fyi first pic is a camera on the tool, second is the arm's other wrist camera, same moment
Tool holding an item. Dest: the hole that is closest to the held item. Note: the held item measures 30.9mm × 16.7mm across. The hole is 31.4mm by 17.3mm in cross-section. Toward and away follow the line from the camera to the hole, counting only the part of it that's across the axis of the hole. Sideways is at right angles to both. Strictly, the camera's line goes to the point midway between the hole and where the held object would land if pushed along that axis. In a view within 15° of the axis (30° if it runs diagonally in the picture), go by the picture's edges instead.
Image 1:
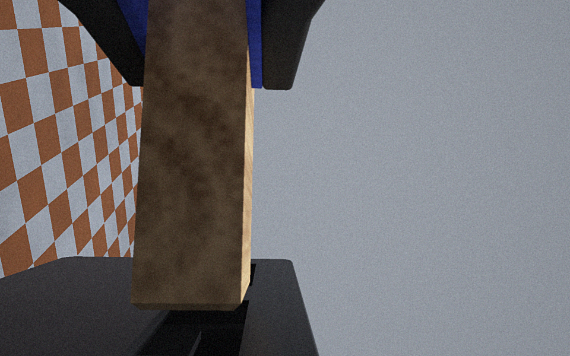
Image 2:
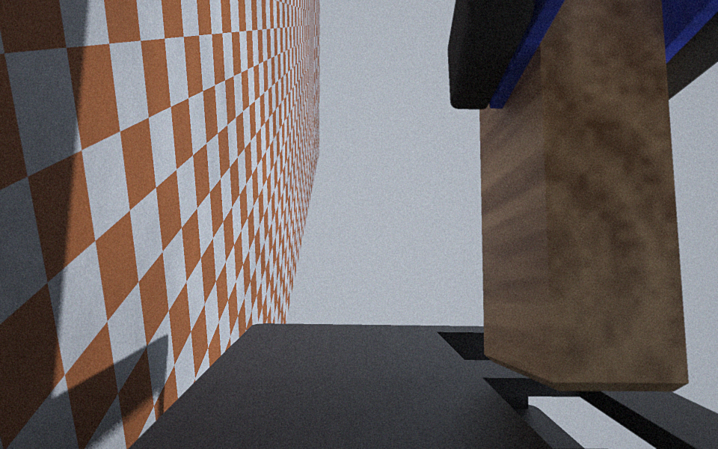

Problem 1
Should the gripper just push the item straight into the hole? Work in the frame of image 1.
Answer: Not yet. Tilt the item's tail end 6.2° nearer to the camera, pivoting on its leading end. Move the item 1 mm to the left and 1 mm nearer to the camera. Then push it straight in.
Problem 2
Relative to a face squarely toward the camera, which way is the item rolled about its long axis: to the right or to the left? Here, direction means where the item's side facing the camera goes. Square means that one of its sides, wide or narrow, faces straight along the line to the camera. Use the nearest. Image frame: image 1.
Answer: Left
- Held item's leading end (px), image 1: [201, 296]
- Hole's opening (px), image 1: [198, 322]
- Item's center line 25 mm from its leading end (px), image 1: [206, 164]
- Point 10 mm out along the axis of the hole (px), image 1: [199, 267]
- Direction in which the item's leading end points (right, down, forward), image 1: [-0.01, 0.99, -0.14]
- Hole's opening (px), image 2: [569, 406]
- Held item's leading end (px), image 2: [567, 374]
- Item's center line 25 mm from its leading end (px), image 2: [560, 208]
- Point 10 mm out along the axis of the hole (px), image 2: [569, 337]
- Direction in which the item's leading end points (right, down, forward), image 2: [-0.01, 0.99, -0.14]
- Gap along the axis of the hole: 4 mm
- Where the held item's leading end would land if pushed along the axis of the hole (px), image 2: [567, 403]
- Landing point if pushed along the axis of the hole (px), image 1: [200, 320]
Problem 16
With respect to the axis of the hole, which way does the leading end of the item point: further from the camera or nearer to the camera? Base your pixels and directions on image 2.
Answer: Nearer
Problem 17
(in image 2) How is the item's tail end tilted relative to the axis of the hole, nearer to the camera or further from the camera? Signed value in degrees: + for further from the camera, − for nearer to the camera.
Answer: 5.7
